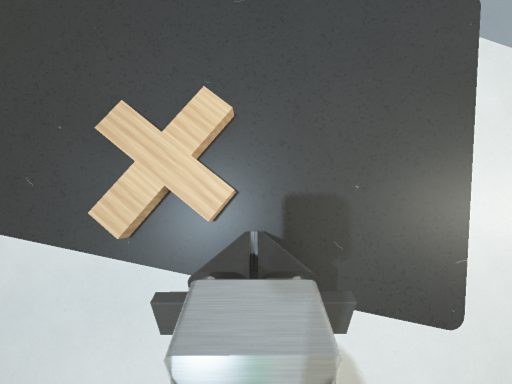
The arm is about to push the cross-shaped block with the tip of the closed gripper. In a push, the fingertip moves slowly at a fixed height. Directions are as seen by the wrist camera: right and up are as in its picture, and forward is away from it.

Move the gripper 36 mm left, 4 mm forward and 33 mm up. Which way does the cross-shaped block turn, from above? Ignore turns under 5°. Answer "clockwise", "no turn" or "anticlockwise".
no turn

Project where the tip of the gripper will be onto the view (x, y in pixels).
[203, 191]
